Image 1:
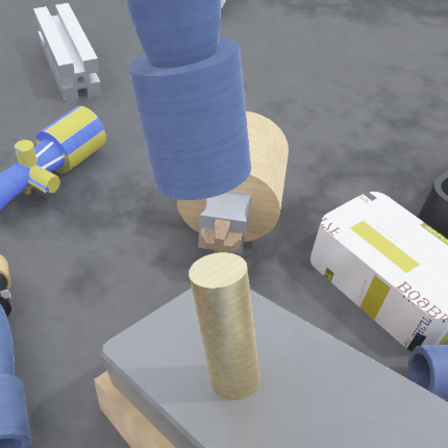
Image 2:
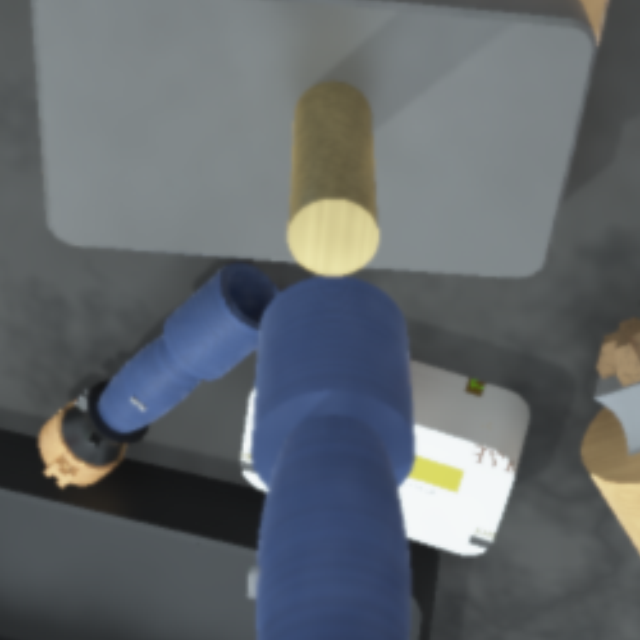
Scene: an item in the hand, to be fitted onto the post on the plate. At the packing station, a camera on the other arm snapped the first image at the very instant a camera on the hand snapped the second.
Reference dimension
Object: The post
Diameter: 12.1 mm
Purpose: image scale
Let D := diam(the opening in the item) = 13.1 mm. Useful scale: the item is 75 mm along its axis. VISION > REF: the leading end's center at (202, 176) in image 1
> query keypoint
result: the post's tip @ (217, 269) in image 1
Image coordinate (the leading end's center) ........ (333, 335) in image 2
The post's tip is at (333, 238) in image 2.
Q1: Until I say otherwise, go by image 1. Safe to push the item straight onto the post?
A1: Yes. It's lined up and straight, so guide it straight on.

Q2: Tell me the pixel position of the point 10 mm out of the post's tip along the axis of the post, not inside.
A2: (211, 228)

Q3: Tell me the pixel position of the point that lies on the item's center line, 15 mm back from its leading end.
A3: (189, 93)

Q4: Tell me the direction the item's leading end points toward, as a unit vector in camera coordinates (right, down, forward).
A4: [0.19, 0.75, 0.63]

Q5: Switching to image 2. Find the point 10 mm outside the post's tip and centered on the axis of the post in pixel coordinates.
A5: (333, 280)

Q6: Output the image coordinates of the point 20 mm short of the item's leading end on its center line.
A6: (333, 448)

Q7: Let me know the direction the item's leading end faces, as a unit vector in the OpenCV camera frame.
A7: [-0.03, -0.62, 0.78]

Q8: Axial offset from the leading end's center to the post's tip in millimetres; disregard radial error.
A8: 21 mm

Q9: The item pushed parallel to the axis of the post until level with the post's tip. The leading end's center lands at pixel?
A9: (333, 238)

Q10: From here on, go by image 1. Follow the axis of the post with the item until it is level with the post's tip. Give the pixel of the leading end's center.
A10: (217, 269)
